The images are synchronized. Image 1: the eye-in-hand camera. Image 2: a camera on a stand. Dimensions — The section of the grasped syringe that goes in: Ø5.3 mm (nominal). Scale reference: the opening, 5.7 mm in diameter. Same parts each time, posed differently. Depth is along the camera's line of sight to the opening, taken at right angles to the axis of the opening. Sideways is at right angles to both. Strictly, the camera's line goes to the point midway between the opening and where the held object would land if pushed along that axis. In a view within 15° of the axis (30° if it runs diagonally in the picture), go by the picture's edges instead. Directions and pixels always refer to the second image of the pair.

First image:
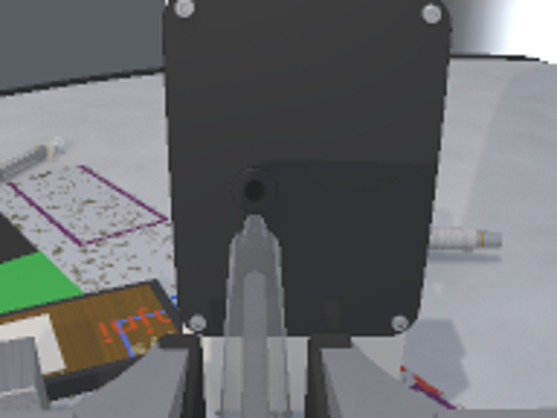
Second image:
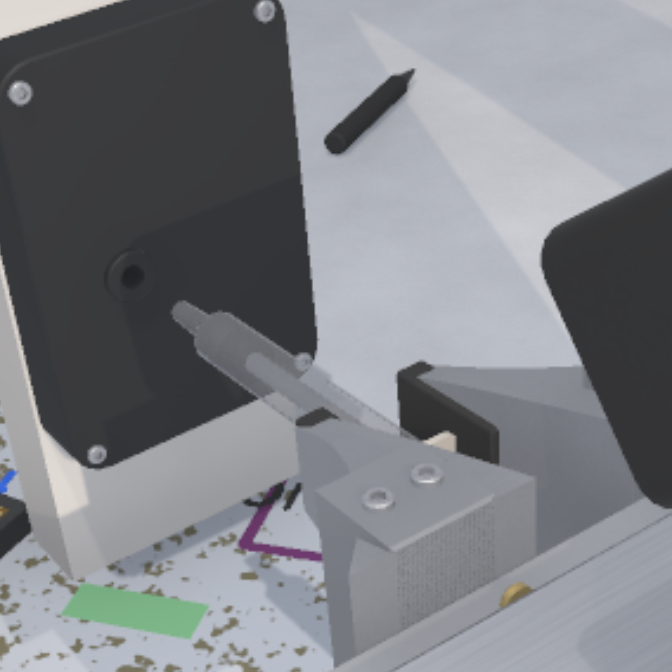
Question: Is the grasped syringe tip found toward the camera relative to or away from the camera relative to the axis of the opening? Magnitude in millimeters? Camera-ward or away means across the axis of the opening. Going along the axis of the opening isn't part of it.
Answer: 0.0 mm
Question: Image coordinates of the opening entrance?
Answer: (132, 277)
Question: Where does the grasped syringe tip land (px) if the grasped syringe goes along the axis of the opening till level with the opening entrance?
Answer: (132, 277)

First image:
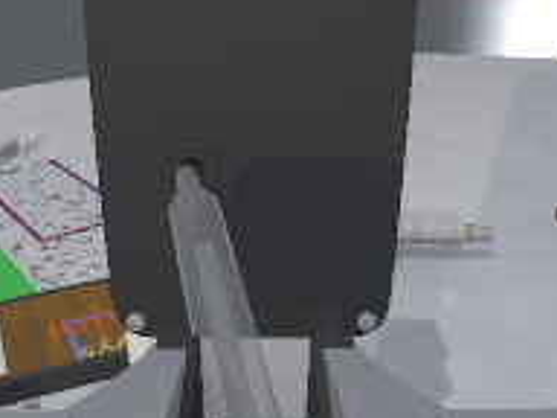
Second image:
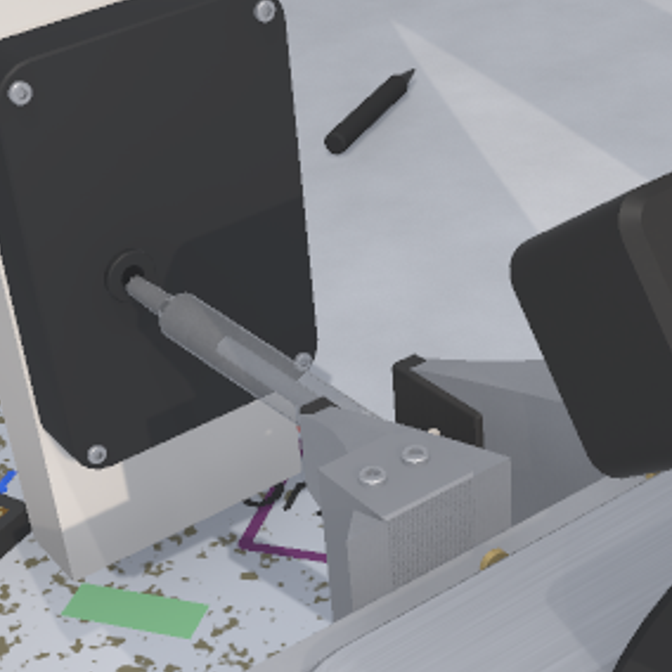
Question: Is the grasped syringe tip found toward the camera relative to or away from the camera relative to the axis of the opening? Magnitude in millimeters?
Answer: Toward, 0.3 mm
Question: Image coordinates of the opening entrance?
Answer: (132, 277)
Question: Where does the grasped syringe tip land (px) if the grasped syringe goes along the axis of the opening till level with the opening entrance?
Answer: (128, 281)

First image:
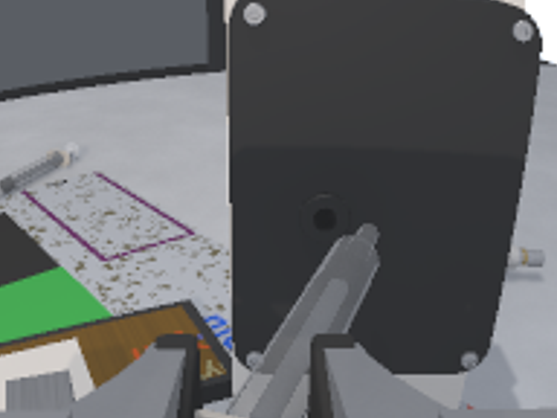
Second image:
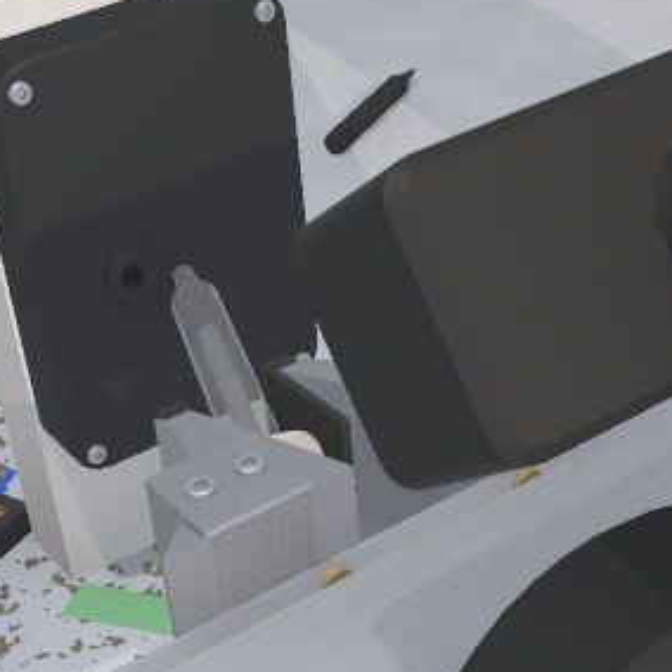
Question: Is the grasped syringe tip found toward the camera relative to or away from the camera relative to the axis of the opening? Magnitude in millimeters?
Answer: Away, 6.4 mm
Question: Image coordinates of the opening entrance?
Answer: (132, 277)
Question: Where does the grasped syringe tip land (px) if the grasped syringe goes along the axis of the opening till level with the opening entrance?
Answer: (170, 265)

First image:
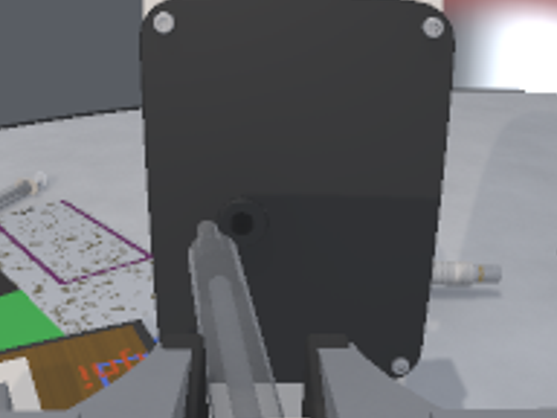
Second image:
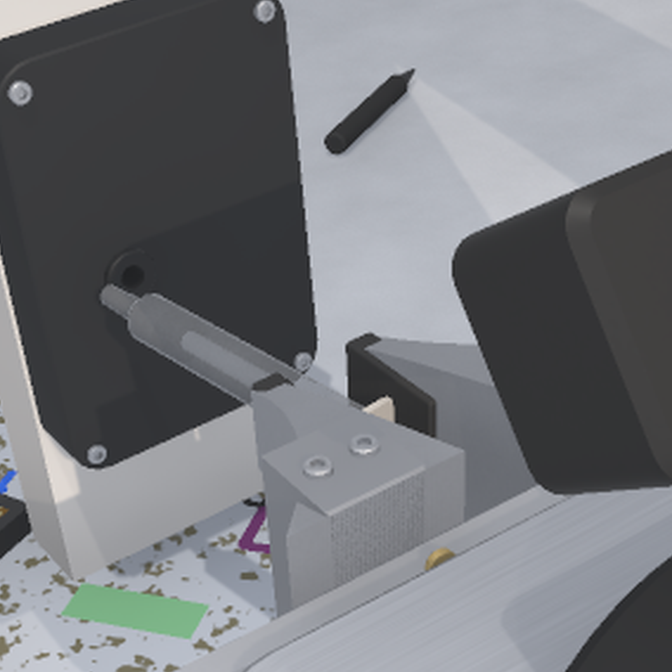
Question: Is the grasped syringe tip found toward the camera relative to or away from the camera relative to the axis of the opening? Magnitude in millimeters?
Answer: Toward, 4.8 mm
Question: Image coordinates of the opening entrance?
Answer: (132, 277)
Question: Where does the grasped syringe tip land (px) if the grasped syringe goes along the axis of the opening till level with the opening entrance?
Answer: (101, 289)
